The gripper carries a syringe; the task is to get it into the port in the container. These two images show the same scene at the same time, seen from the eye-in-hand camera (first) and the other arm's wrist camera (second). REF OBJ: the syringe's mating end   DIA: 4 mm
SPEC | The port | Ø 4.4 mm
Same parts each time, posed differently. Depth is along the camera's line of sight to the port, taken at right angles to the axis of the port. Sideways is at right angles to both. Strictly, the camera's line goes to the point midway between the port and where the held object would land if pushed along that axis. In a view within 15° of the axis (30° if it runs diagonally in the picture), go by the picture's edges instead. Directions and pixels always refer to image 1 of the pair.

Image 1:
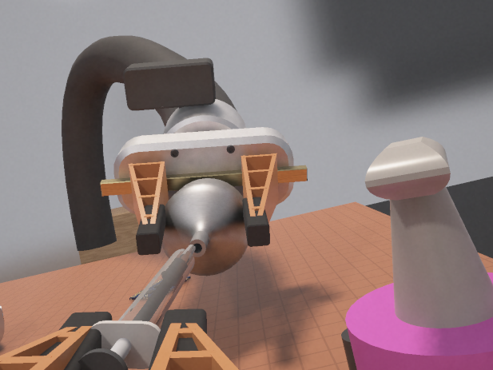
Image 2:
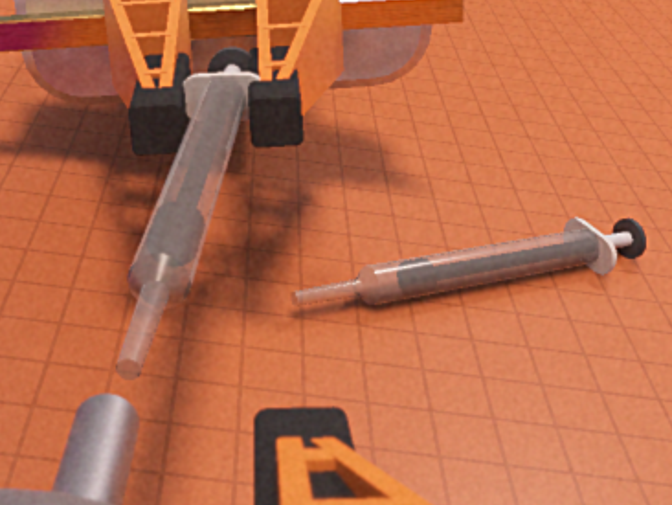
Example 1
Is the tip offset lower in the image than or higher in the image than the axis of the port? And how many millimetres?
1.8 mm higher
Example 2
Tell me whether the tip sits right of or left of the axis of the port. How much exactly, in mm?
1.6 mm left
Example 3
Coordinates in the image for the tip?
[191, 248]
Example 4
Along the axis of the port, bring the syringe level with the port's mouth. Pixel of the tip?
[193, 244]

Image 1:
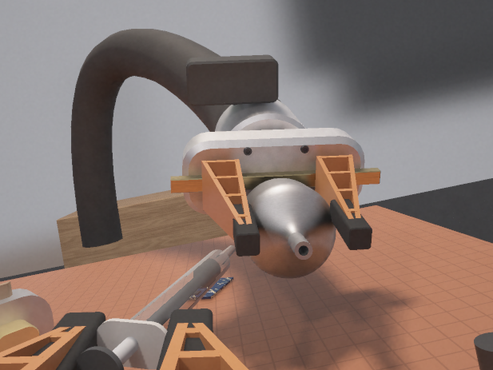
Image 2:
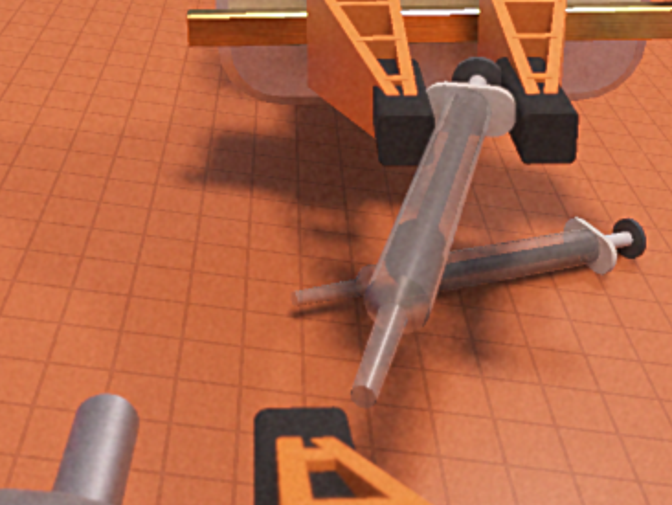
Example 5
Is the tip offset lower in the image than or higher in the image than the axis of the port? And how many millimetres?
1.4 mm higher
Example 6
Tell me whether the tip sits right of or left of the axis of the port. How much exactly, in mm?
30.8 mm left
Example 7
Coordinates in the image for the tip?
[231, 249]
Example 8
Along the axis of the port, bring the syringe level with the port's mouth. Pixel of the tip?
[231, 247]

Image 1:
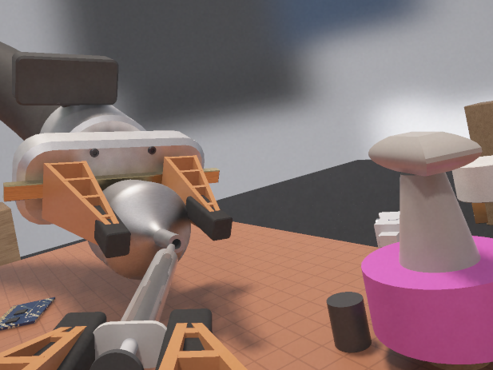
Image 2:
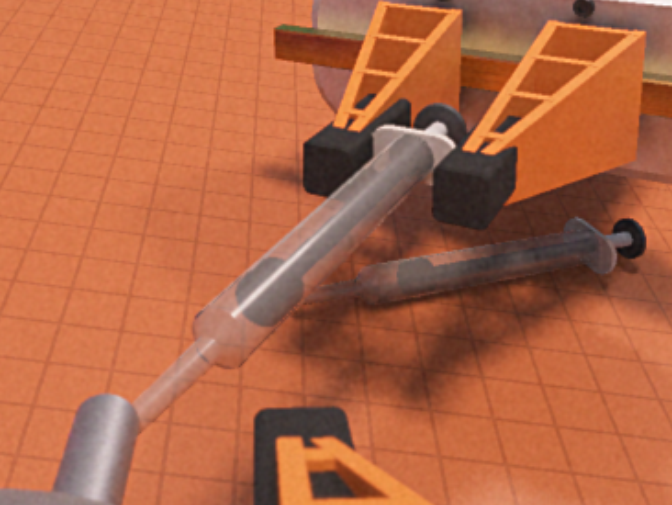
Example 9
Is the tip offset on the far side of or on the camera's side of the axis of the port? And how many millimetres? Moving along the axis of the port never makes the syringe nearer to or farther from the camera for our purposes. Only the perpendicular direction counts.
1.9 mm to the camera's side
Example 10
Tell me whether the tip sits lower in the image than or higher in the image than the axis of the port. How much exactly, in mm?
2.2 mm lower
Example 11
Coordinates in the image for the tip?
[171, 247]
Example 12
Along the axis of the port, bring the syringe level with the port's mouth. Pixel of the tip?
[170, 247]
